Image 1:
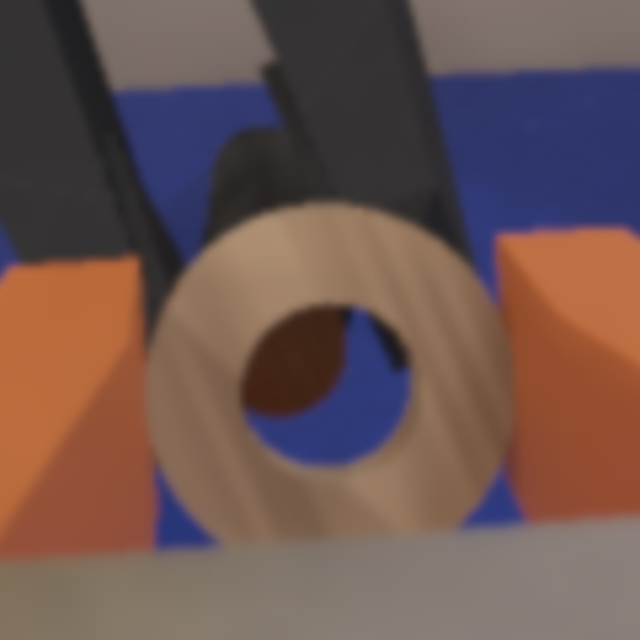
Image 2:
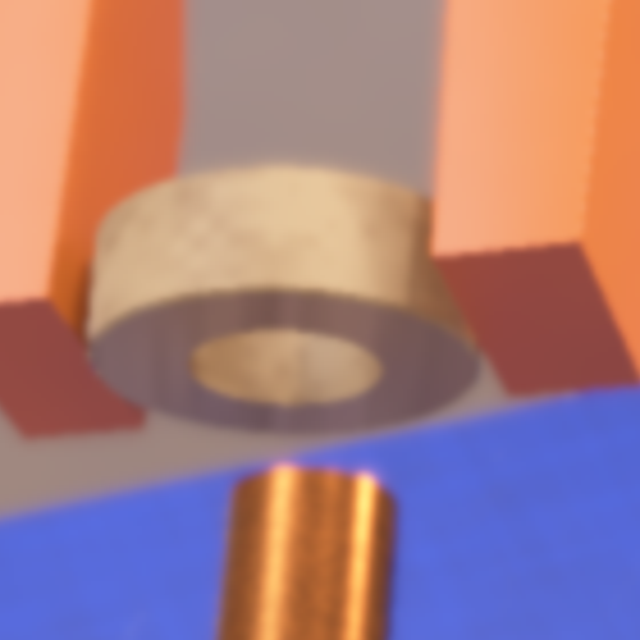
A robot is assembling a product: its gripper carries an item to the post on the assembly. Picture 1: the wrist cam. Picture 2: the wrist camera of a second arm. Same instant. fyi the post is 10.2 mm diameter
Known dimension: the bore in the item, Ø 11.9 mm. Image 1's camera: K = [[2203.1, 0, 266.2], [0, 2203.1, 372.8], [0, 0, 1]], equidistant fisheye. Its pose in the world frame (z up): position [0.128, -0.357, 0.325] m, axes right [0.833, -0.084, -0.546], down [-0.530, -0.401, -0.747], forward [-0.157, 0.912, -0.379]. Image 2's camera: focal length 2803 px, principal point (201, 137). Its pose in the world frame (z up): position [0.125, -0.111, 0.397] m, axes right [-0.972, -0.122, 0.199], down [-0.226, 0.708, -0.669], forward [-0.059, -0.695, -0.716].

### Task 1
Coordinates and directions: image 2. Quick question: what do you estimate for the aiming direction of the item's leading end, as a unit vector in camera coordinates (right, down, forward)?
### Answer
[-0.05, 0.90, -0.44]
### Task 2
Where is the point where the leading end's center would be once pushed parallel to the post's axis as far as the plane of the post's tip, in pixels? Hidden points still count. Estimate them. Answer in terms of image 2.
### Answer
(270, 509)
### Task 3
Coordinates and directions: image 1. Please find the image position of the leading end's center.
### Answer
(324, 381)
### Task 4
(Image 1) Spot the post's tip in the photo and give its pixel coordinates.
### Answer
(277, 349)
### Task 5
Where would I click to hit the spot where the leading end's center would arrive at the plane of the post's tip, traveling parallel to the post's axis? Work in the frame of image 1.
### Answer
(320, 357)
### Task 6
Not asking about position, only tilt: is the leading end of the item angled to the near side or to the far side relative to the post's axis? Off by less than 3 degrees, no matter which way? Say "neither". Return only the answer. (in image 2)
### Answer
far side
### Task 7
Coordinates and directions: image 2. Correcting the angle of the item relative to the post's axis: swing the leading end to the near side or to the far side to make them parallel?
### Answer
near side
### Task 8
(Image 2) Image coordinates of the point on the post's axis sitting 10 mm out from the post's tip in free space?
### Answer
(328, 350)
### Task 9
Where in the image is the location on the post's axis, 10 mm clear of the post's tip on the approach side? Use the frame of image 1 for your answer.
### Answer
(279, 375)
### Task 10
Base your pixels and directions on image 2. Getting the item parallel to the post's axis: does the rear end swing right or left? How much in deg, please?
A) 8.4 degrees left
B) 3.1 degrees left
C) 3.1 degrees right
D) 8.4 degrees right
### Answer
C
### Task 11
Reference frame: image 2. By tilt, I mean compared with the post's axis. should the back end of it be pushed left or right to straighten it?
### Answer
right
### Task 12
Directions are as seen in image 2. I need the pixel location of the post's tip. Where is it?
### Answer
(315, 501)
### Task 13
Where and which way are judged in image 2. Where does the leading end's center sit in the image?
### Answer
(284, 368)
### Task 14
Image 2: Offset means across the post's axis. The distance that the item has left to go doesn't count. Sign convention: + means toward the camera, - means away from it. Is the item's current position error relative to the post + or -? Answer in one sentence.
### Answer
The error is -.
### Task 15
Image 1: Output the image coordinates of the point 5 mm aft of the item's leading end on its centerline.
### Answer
(329, 389)
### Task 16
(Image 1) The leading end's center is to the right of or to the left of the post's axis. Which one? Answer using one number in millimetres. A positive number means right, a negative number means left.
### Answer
3
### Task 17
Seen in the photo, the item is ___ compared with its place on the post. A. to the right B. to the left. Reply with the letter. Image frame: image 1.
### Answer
A
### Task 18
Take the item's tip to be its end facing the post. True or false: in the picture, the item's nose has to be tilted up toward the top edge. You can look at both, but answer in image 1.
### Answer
True
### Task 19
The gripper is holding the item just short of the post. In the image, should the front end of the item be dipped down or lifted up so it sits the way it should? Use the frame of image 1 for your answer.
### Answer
up
